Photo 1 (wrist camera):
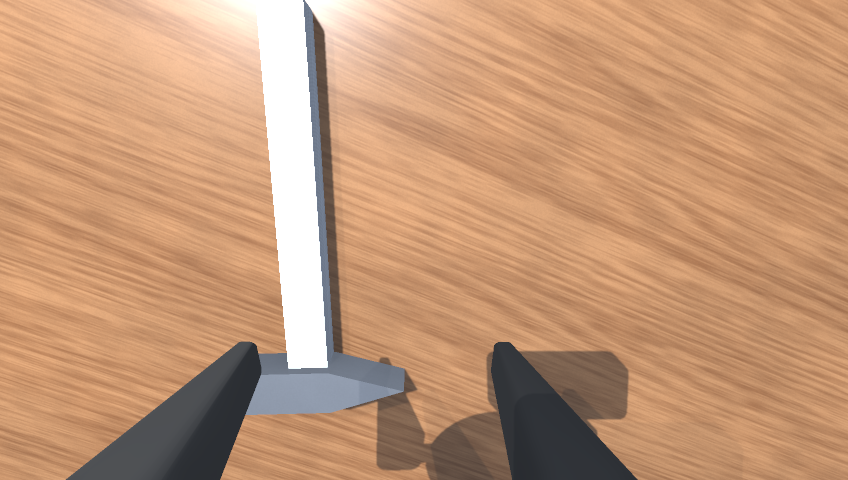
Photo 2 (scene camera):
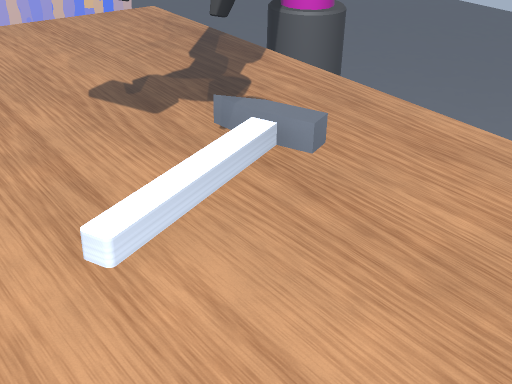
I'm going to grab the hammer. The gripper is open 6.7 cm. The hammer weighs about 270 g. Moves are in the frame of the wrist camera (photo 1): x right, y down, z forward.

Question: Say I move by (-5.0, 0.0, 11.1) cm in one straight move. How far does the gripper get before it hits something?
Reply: About 10.3 cm

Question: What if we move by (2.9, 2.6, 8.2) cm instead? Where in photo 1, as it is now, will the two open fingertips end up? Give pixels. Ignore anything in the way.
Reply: (387, 361) and (523, 361)

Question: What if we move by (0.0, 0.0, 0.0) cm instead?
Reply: (258, 357) and (492, 357)

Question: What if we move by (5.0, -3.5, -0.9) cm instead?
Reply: (433, 235) and (682, 237)

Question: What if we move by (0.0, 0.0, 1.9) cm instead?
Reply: (282, 341) and (483, 341)
